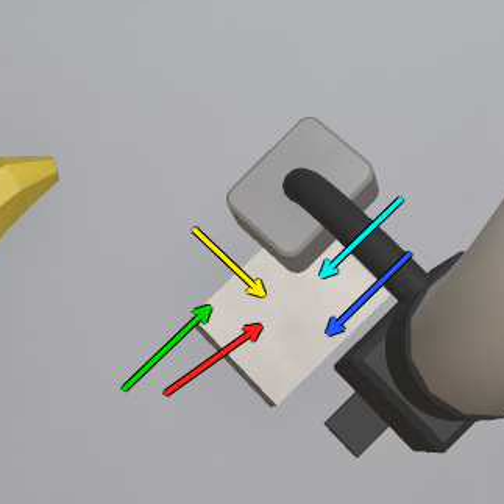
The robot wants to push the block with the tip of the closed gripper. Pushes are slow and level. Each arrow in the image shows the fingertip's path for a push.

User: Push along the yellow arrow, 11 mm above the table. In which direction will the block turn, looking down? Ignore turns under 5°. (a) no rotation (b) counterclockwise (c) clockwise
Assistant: a
